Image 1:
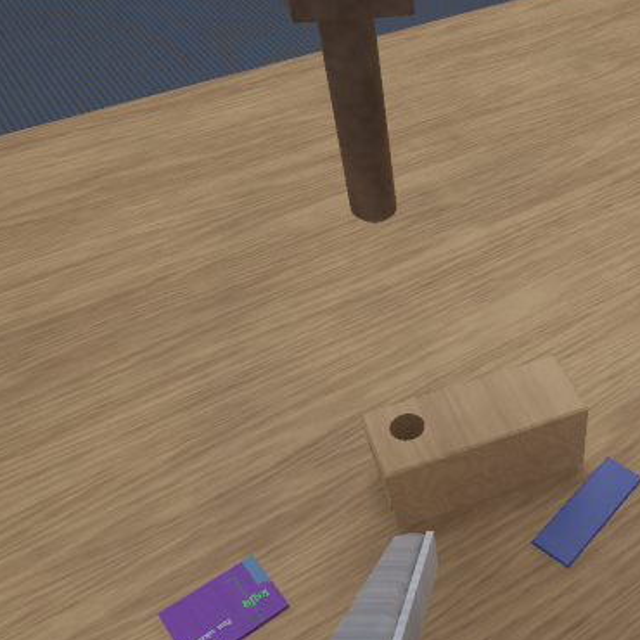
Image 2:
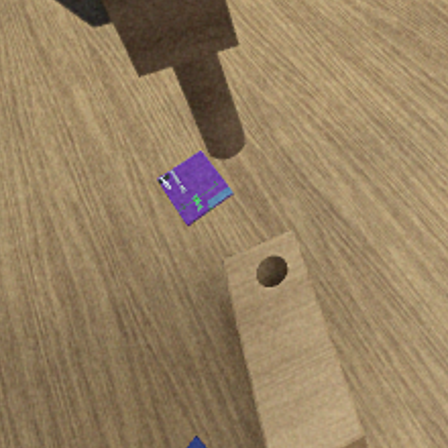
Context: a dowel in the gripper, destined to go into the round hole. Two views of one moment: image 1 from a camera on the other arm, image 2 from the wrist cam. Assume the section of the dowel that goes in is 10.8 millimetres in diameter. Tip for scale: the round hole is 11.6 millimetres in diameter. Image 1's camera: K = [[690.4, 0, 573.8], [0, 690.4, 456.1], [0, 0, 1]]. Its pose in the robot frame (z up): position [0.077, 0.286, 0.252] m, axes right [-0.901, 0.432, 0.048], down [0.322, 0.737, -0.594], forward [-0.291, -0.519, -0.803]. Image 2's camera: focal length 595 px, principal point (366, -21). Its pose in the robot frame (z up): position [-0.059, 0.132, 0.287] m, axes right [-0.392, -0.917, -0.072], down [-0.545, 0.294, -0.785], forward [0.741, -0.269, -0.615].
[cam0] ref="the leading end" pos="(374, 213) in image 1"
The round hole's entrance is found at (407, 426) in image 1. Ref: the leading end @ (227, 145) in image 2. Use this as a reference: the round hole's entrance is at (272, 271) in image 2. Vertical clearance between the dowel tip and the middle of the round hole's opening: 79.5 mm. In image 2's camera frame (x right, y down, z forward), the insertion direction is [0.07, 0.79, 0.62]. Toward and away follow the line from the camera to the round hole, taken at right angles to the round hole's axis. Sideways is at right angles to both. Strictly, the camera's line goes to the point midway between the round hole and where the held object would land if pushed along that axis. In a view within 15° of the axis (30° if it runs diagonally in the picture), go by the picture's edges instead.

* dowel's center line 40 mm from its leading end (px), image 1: (347, 31)
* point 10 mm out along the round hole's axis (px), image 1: (402, 407)
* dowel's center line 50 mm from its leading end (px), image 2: (178, 17)
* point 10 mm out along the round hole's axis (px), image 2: (267, 257)
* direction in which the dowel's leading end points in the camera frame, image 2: [0.06, 0.75, 0.66]
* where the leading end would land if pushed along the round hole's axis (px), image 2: (275, 281)
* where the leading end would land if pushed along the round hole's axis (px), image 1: (418, 423)
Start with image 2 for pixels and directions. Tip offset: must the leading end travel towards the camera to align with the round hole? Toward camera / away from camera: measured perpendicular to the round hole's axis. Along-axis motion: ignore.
no
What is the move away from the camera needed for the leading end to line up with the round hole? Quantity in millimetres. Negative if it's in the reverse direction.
+4
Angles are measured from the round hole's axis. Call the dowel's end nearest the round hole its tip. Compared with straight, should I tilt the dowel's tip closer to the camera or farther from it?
Closer to the camera.
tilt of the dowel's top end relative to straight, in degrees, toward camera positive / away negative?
+3°
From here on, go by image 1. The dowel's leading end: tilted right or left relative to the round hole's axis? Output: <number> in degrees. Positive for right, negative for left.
-3
